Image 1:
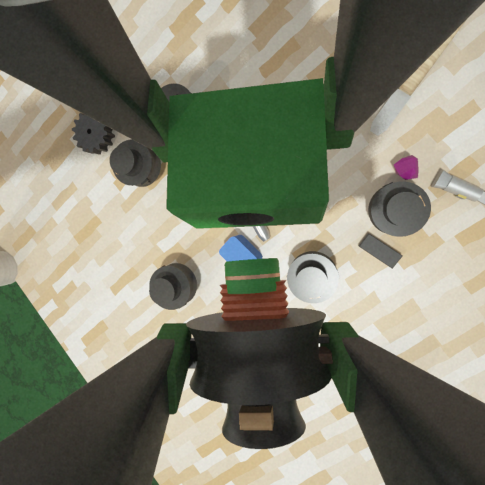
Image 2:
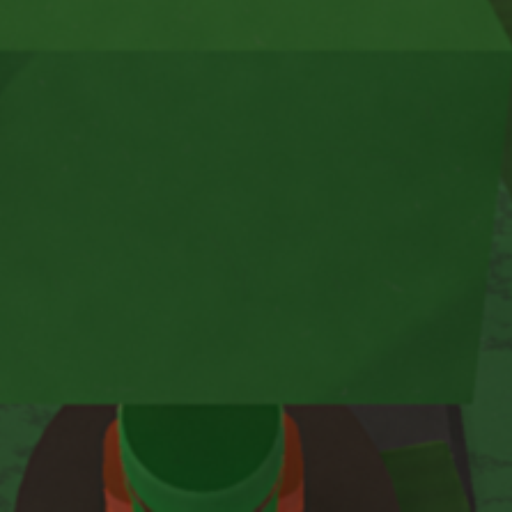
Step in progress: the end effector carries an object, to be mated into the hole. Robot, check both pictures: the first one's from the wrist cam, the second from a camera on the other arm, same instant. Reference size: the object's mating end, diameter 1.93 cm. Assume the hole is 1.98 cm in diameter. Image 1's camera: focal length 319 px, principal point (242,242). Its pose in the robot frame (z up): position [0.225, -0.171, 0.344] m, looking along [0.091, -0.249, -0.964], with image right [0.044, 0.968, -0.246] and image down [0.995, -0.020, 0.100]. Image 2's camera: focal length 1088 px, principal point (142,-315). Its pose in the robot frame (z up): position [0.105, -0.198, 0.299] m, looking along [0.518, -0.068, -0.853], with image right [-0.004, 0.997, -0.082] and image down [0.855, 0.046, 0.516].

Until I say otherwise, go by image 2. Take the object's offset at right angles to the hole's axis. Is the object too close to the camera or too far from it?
Too close
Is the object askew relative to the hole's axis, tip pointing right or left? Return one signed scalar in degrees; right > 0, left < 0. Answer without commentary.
-3
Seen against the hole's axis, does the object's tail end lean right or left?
Right
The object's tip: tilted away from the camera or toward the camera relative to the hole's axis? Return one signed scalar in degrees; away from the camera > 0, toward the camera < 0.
-5
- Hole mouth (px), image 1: (245,219)
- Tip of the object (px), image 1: (251,259)
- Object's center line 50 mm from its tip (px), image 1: (262,406)
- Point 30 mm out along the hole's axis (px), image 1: (246,302)
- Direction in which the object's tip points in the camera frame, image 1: [-0.07, -0.99, 0.08]
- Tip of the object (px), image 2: (200,408)
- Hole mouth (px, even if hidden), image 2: (182,291)
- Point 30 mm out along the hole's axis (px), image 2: (179,486)
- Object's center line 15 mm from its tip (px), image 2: (204,493)
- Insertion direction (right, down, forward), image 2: [0.00, -0.96, -0.30]
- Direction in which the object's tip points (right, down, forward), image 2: [-0.05, -0.93, -0.37]
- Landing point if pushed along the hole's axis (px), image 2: (202,306)
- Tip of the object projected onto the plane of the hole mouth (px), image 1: (250,218)
